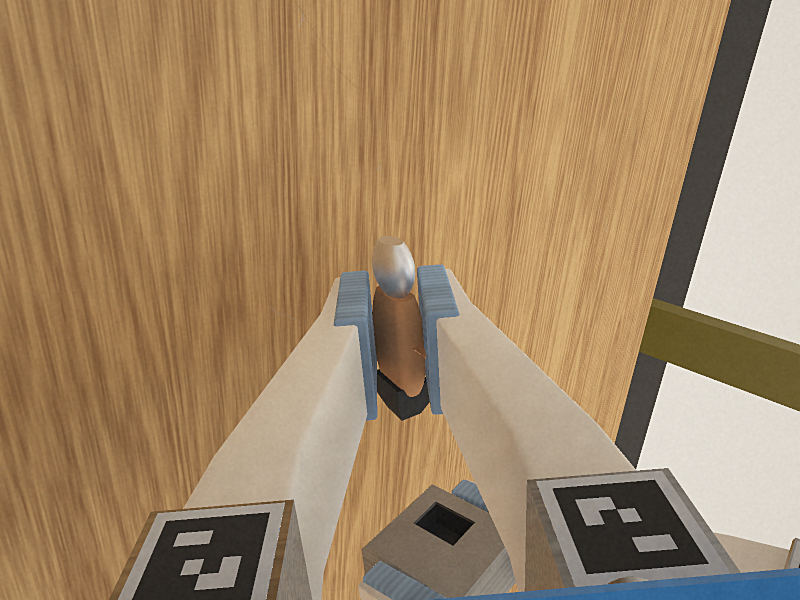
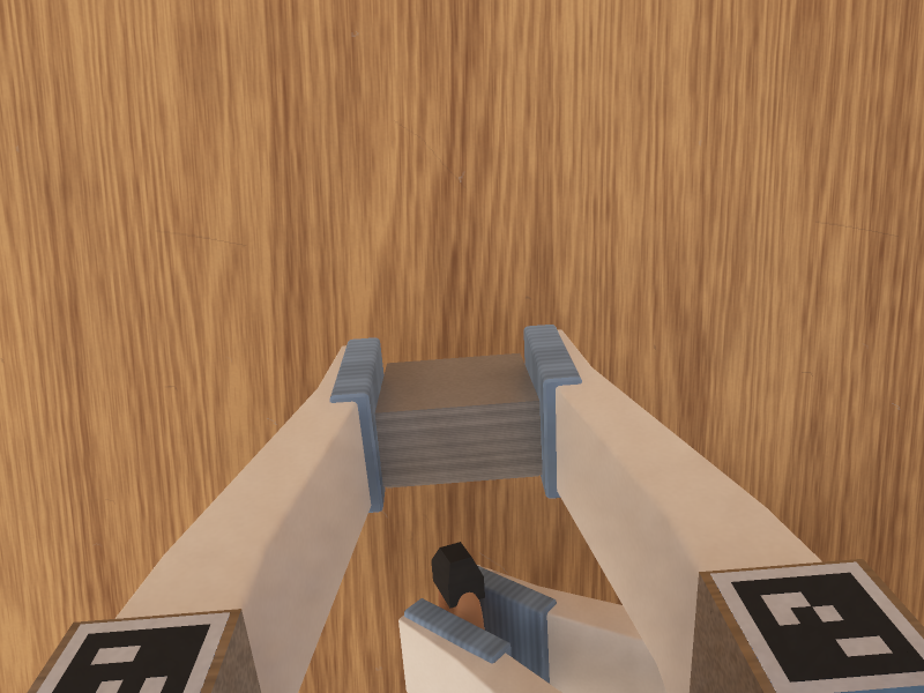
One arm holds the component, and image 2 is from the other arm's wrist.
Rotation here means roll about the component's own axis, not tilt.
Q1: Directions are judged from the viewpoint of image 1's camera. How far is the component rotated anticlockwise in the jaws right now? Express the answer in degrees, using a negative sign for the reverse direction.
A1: 28
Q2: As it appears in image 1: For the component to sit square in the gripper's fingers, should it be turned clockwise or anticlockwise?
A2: Clockwise
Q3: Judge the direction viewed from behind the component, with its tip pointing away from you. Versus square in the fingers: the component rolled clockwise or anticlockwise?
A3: Anticlockwise
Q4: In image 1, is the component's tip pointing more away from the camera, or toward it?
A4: Away
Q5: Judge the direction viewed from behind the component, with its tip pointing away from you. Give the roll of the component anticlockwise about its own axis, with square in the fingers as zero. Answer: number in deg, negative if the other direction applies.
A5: 28
